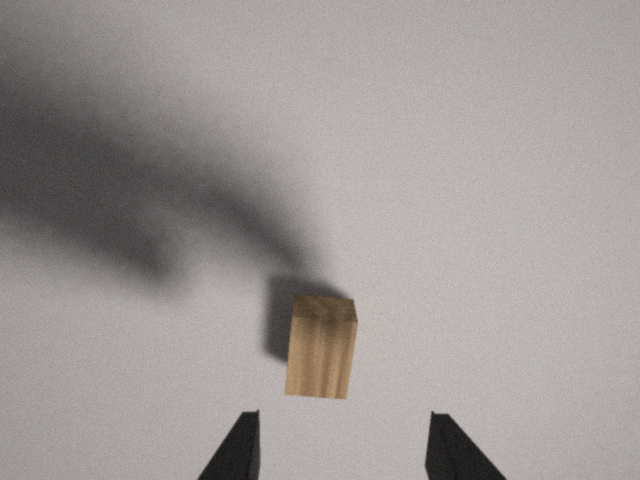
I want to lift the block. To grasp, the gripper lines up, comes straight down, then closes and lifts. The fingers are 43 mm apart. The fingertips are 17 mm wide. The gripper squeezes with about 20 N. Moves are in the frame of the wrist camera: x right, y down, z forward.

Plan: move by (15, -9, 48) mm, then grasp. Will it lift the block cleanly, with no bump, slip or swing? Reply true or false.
false
